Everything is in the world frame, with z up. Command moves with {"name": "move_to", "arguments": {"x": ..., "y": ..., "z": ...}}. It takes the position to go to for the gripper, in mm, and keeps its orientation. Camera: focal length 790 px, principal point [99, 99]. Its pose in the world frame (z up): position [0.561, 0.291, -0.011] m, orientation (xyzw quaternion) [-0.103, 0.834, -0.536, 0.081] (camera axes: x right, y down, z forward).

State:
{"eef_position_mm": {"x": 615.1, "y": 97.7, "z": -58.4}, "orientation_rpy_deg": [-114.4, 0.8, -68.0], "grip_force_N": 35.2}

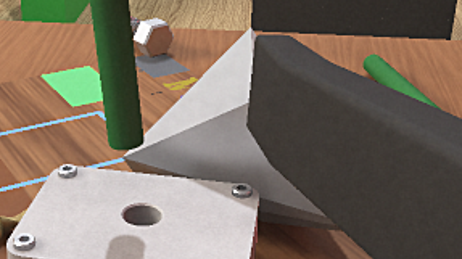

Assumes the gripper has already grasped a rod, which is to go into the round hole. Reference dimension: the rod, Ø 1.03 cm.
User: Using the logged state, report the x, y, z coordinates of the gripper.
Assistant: {"x": 615.1, "y": 97.7, "z": -58.4}

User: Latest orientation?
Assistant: [-114.4, 0.8, -68.0]

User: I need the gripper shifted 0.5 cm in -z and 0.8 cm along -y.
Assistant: {"name": "move_to", "arguments": {"x": 615.1, "y": 89.7, "z": -63.4}}
